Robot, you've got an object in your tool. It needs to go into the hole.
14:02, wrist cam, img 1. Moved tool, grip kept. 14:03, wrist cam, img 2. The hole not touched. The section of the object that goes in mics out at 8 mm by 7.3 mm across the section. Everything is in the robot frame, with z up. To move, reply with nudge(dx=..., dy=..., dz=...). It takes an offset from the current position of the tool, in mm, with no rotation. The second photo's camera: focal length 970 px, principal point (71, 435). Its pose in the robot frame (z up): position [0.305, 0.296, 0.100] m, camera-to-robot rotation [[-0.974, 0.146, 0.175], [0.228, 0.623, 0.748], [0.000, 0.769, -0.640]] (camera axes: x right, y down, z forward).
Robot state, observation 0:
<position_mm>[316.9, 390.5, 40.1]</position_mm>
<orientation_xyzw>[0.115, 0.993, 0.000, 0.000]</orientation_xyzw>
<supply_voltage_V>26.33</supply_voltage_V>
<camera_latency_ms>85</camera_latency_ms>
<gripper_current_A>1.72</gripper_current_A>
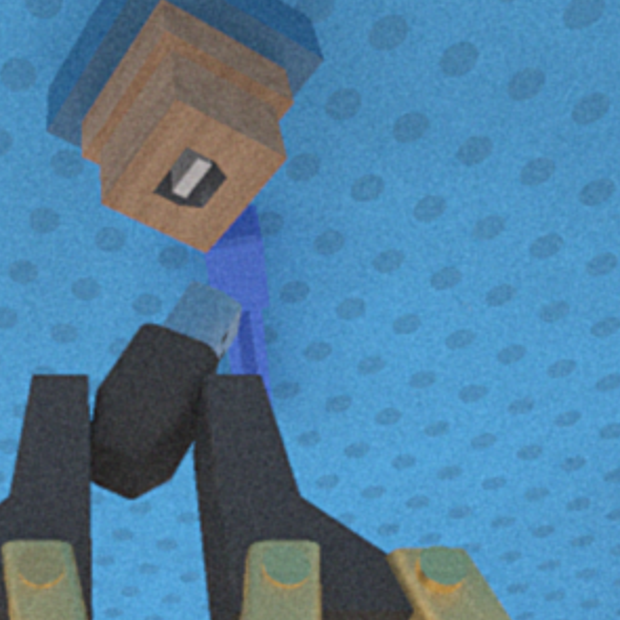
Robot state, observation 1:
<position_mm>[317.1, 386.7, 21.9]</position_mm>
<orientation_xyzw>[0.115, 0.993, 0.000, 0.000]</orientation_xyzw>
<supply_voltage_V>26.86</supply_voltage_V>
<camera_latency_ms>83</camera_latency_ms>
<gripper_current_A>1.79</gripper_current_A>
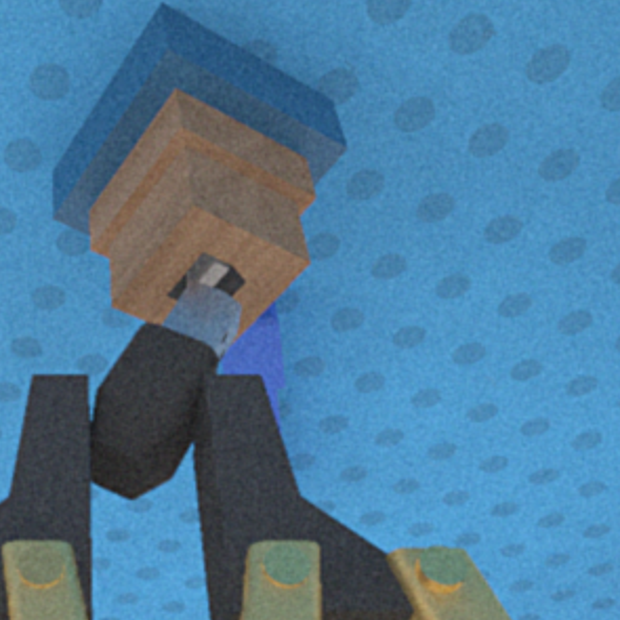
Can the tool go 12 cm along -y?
nudge(dx=0.0, dy=-120.0, dz=0.0)
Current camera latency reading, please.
83 ms
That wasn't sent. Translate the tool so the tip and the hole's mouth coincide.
nudge(dx=0.3, dy=-1.8, dz=-2.8)
